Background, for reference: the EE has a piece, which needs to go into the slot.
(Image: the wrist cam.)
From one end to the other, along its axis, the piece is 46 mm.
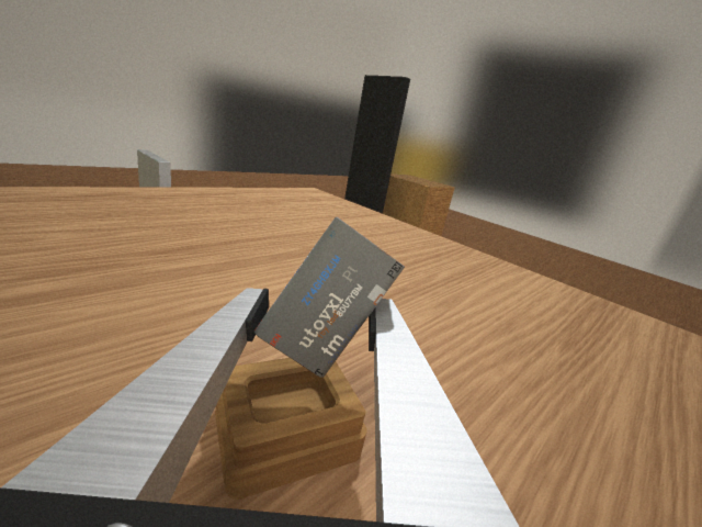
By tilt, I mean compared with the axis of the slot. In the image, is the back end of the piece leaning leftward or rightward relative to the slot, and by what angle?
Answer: Rightward, 28°

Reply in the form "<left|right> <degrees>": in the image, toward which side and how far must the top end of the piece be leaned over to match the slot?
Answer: left 28

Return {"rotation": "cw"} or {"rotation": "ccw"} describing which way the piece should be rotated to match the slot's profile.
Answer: {"rotation": "ccw"}

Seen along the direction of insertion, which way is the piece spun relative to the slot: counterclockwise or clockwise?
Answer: It's spun clockwise.

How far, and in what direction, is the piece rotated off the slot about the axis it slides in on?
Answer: 28 degrees clockwise

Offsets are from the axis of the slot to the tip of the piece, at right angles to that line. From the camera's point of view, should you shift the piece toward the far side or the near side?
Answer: The near side

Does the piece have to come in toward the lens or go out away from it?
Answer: in

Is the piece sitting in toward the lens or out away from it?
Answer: out

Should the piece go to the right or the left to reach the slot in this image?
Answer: The right

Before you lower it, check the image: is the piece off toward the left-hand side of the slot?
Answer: Yes

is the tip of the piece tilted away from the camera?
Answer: no
